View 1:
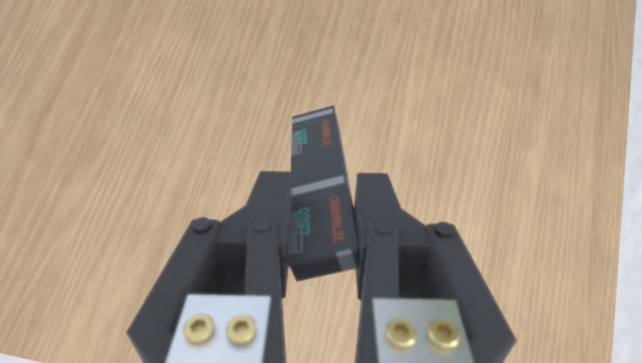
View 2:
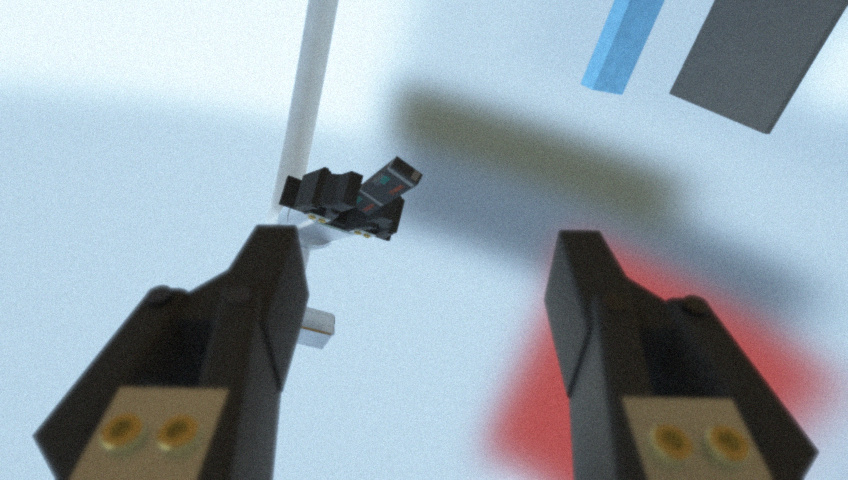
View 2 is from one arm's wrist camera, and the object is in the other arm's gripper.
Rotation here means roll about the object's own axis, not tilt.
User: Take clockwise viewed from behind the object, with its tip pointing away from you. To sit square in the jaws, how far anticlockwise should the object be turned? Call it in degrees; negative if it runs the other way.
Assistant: -16
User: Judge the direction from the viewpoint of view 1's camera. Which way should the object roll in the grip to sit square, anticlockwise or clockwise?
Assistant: clockwise
